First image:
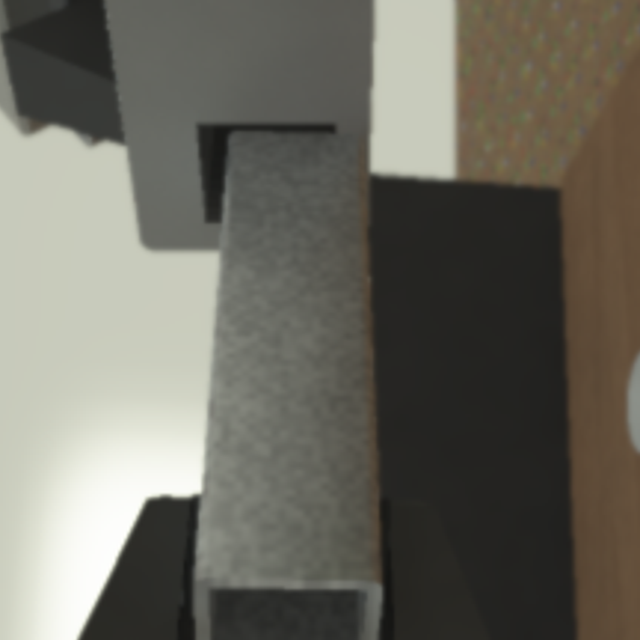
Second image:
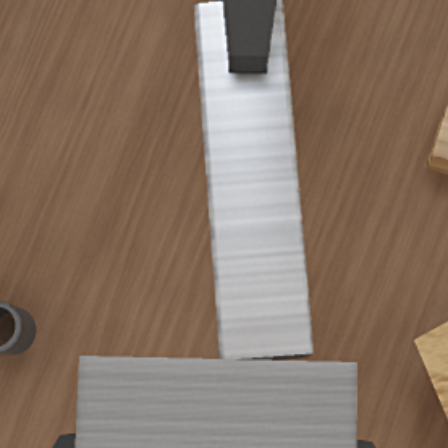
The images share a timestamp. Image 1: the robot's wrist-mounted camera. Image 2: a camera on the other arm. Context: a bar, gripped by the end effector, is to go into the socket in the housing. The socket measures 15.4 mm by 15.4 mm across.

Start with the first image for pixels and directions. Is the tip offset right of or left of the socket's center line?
Right

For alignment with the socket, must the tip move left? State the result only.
Yes

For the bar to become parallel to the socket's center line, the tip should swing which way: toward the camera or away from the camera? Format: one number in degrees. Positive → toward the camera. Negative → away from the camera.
6

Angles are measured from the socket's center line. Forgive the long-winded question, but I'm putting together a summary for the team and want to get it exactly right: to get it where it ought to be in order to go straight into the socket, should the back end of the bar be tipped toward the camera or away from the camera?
Away

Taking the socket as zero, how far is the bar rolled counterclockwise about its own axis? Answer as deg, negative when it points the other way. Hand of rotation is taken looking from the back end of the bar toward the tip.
-2

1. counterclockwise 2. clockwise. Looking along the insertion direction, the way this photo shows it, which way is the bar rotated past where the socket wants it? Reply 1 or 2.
2

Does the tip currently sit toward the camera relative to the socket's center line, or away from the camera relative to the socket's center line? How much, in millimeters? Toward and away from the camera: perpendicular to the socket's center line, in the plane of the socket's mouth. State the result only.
Away, 1 mm
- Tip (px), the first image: (295, 186)
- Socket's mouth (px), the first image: (268, 175)
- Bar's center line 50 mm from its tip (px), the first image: (288, 543)
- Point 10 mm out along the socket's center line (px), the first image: (264, 238)
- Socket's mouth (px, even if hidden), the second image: (262, 364)
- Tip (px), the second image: (265, 359)
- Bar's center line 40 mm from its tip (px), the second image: (247, 127)
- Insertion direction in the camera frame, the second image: [-0.02, 0.99, -0.10]
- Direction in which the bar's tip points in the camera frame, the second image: [0.07, 0.99, -0.12]
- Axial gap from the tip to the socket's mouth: 1 mm
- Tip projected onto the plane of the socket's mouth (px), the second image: (265, 364)
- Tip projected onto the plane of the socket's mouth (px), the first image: (295, 180)
